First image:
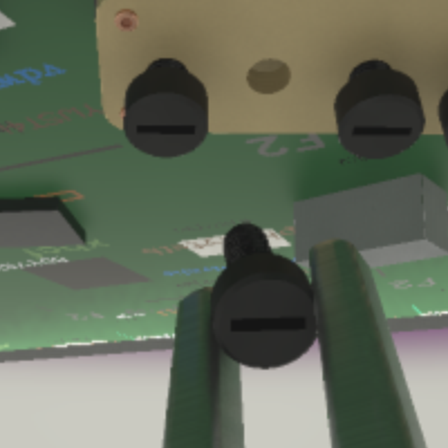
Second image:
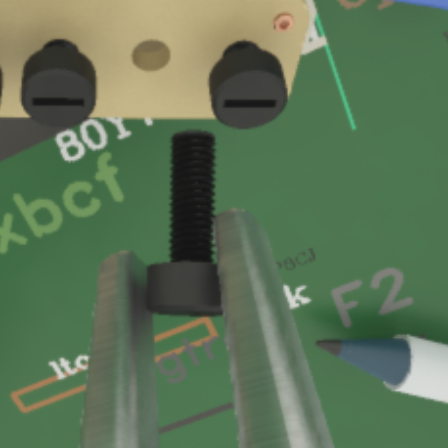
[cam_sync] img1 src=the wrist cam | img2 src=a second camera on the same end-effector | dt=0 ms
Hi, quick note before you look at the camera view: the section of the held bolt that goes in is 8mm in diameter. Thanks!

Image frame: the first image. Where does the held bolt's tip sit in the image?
(244, 243)

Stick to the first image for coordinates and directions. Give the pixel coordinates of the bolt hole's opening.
(268, 76)

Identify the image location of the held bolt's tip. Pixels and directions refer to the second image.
(193, 136)

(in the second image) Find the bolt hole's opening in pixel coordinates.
(151, 55)

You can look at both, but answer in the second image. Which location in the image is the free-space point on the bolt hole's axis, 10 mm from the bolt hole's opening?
(153, 87)

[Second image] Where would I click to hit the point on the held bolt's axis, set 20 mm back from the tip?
(191, 249)

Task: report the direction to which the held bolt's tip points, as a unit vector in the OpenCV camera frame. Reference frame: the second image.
[0.03, -0.99, 0.15]

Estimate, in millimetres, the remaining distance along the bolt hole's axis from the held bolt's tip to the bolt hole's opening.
33.5 mm

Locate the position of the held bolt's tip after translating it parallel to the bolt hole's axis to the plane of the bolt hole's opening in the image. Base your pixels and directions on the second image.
(180, 20)

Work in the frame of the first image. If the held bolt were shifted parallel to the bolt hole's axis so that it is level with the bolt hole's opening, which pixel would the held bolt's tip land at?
(236, 112)

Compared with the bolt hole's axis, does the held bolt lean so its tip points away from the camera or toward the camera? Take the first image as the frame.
away

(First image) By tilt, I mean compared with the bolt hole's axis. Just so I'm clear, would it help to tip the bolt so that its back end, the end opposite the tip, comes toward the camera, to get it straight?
No

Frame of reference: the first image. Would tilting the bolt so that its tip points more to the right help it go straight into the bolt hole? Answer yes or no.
yes

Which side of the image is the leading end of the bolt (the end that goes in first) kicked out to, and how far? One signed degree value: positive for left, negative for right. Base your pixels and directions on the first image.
5.5°

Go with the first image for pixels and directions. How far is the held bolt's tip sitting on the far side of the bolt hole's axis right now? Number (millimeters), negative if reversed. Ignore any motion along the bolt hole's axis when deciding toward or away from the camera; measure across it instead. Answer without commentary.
8.0

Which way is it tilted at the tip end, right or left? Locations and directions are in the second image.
right

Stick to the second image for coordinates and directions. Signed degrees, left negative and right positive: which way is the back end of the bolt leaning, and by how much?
-5.8°

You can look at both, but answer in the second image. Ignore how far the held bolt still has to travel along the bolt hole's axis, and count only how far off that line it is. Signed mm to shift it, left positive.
6.7 mm

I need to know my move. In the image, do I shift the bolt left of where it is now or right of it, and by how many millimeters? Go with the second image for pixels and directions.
Left of it, 6.7 mm

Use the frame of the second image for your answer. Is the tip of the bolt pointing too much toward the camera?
Yes

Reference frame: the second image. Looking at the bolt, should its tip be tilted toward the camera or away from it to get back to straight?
away
